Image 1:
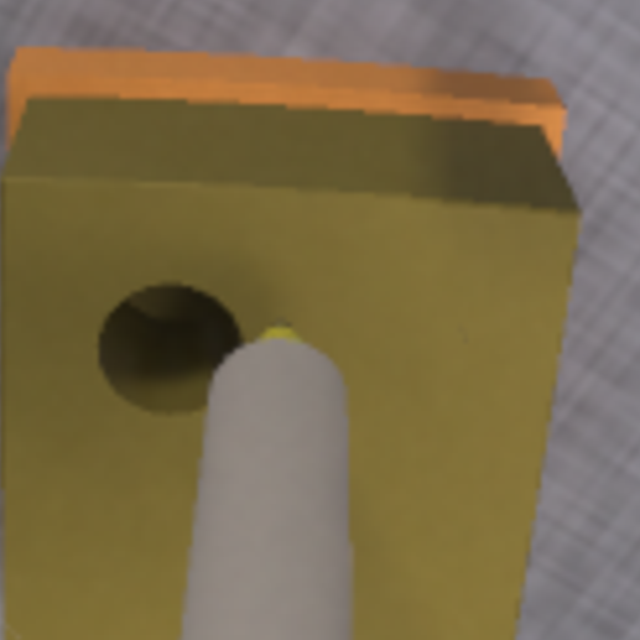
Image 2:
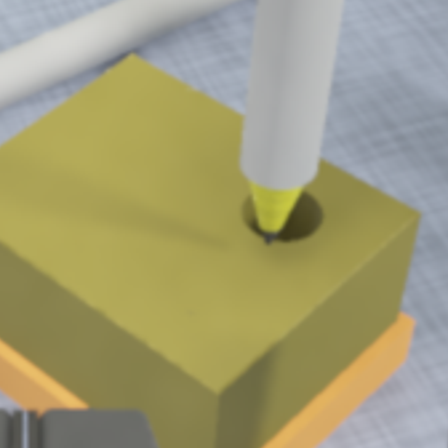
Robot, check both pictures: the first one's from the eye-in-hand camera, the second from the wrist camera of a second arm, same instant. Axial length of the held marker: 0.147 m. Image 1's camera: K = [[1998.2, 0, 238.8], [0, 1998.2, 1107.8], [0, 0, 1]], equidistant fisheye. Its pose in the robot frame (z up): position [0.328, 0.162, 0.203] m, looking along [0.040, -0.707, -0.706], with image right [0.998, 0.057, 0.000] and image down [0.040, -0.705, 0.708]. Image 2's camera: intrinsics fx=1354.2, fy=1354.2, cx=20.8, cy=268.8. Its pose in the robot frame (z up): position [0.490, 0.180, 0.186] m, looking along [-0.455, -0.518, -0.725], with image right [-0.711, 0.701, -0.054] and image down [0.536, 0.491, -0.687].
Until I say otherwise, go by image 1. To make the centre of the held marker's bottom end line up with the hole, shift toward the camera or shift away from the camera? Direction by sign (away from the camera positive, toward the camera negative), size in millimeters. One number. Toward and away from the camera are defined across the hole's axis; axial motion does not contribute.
+4.9
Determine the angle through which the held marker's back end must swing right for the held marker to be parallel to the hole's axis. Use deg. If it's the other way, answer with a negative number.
+2
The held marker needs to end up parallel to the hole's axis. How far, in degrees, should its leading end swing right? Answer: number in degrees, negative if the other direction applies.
-2
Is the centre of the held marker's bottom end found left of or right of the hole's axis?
right
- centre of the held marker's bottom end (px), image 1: (281, 326)
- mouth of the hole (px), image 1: (170, 350)
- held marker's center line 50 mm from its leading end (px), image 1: (270, 550)
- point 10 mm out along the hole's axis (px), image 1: (167, 387)
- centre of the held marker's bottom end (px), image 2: (268, 242)
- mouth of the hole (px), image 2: (282, 213)
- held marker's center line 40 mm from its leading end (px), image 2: (290, 70)
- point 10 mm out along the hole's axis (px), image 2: (286, 175)
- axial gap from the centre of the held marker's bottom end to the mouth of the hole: 4.3 mm
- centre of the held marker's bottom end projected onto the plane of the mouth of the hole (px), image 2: (266, 258)
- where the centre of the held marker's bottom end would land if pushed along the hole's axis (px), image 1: (280, 311)
